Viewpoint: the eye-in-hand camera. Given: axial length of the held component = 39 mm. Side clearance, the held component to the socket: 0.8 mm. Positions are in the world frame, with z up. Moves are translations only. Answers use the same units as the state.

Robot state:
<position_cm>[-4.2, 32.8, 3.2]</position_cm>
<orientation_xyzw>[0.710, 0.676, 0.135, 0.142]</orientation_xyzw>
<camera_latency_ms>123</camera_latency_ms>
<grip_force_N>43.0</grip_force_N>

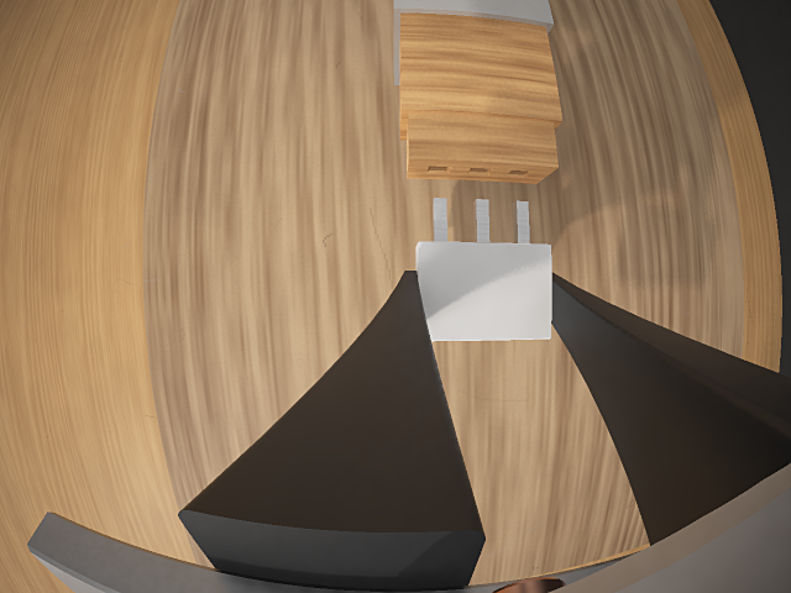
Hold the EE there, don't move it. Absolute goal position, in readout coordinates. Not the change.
[-4.2, 32.8, 3.2]
